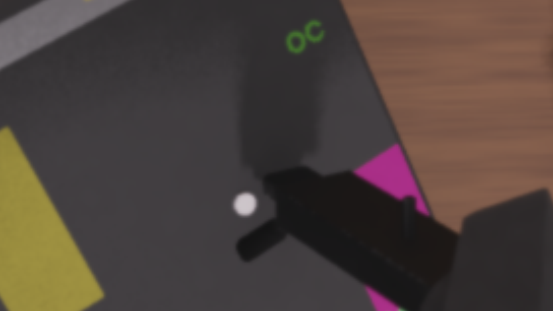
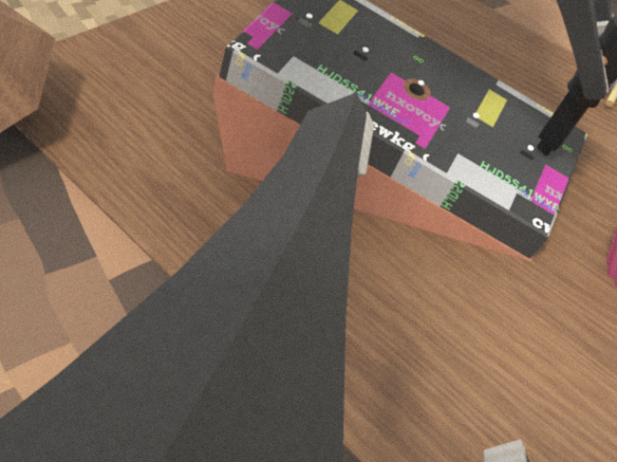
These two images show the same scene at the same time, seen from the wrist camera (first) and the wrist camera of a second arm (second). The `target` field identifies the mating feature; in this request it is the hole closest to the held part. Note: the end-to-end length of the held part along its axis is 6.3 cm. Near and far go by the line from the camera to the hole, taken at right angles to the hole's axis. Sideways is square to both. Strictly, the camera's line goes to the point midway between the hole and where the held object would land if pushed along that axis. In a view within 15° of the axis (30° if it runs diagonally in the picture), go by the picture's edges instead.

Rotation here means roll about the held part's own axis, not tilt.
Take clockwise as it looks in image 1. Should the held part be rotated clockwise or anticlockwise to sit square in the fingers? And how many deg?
24° anticlockwise

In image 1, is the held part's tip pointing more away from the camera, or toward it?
away

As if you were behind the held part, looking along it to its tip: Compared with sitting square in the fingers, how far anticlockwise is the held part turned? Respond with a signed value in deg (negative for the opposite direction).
-24
